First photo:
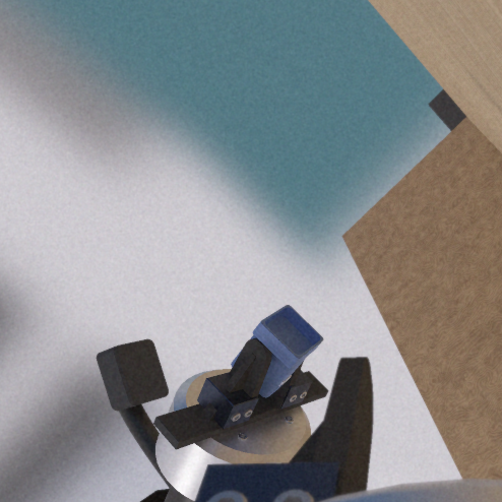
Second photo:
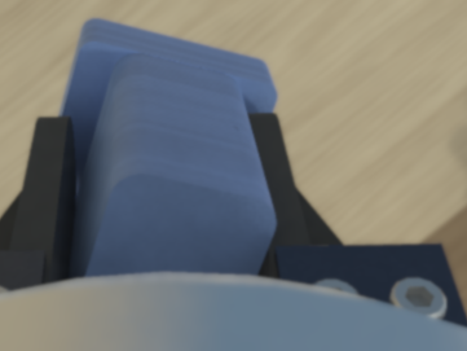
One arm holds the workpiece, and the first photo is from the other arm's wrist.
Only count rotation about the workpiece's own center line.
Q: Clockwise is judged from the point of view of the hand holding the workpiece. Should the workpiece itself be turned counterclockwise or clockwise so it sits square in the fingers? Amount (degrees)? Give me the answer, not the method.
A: counterclockwise, 17°
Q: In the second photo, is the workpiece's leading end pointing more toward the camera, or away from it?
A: away
